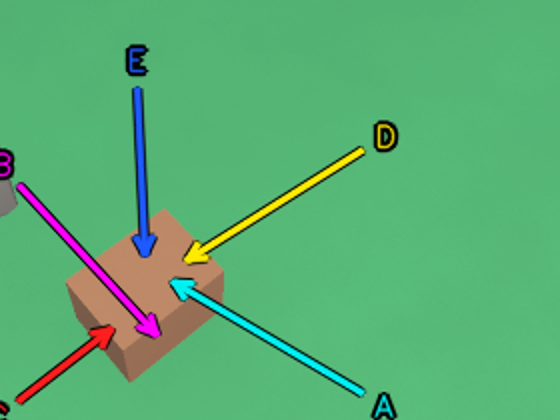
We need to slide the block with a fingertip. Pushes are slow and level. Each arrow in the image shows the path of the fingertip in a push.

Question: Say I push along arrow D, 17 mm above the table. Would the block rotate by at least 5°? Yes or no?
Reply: No
